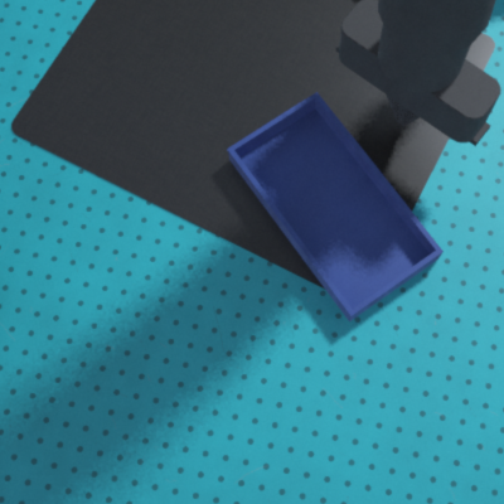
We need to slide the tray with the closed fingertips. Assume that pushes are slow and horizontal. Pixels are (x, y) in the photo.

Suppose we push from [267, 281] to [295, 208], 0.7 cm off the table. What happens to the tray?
It slides, and turns clockwise by about 15° (seen from above).
